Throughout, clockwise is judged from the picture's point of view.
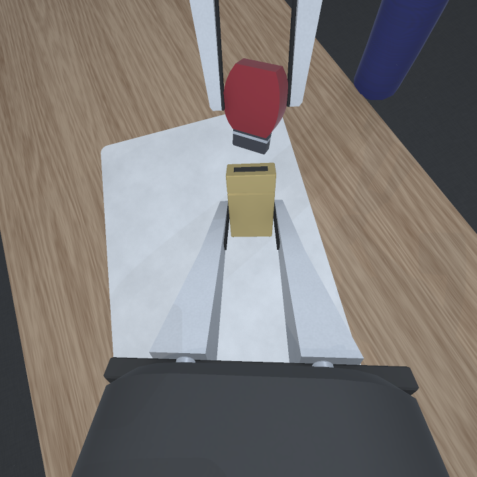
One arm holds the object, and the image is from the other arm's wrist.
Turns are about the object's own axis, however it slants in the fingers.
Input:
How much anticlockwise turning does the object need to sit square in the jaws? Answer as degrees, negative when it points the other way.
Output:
25
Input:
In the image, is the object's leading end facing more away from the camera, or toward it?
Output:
Away
